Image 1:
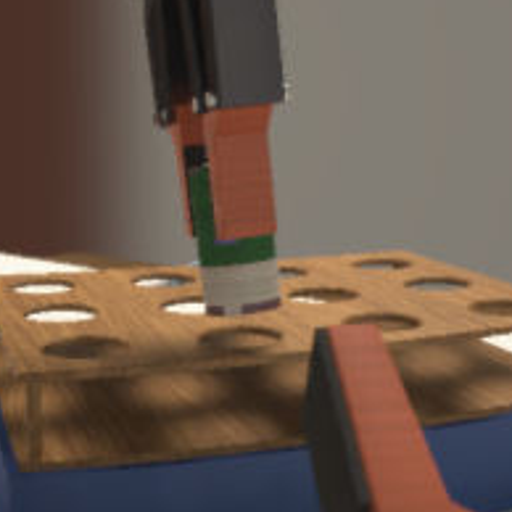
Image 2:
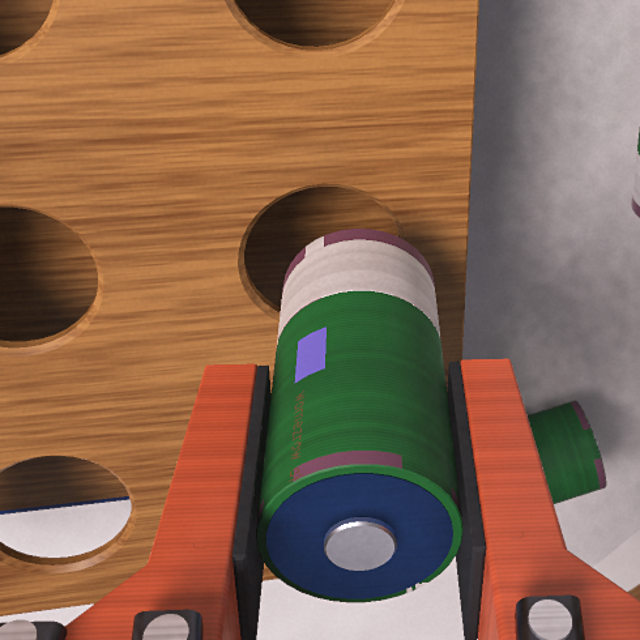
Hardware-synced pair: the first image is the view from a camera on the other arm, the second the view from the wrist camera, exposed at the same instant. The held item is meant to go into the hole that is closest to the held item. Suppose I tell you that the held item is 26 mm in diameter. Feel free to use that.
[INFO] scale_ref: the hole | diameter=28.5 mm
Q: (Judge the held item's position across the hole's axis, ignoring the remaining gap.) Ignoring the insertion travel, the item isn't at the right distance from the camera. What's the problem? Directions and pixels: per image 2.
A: It's too far from the camera.
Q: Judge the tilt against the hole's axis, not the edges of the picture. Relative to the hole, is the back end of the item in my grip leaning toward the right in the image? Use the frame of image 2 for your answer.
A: No
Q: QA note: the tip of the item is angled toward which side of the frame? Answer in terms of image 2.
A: Right
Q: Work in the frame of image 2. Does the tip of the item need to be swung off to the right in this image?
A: No.
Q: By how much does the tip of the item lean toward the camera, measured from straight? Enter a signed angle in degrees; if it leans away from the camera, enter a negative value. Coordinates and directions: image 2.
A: 4°
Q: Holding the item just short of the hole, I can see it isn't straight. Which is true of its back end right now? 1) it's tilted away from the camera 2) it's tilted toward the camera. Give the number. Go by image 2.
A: 1
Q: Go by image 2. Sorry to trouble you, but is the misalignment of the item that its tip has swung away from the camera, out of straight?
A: No
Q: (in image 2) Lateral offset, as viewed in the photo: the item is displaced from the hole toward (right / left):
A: Right
